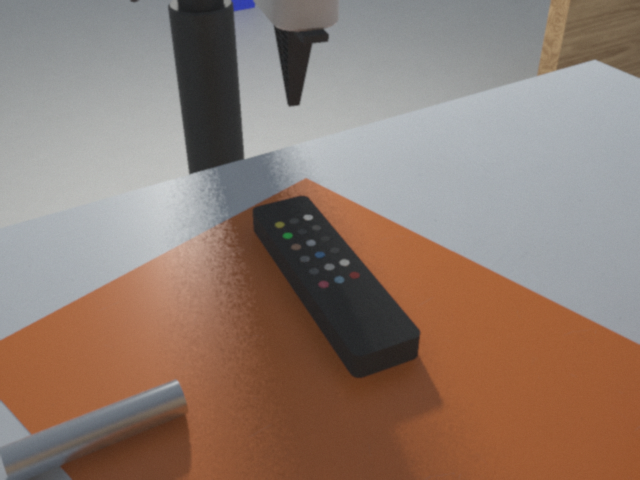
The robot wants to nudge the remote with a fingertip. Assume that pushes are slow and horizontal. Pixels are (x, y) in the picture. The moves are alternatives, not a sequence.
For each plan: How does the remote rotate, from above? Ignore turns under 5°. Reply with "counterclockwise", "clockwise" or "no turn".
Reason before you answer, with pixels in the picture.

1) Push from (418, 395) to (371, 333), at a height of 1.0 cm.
Center of mass: (326, 274)
The line of the push goes through the center of mass.
That leaves almost no lever to turn it.
Answer: no turn

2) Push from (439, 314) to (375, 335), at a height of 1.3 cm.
Center of mass: (326, 274)
Looking along the push, its line passes 7.4 cm left of the center of mass.
Pushing on the left turns it clockwise.
Answer: clockwise

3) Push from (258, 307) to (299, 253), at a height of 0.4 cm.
Center of mass: (326, 274)
Looking along the push, its line passes 3.2 cm left of the center of mass.
Pushing on the left turns it clockwise.
Answer: clockwise

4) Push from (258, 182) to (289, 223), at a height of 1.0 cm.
Center of mass: (326, 274)
The line of the push goes through the center of mass.
That leaves almost no lever to turn it.
Answer: no turn

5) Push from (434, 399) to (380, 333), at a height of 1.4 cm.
Center of mass: (326, 274)
The line of the push goes through the center of mass.
That leaves almost no lever to turn it.
Answer: no turn
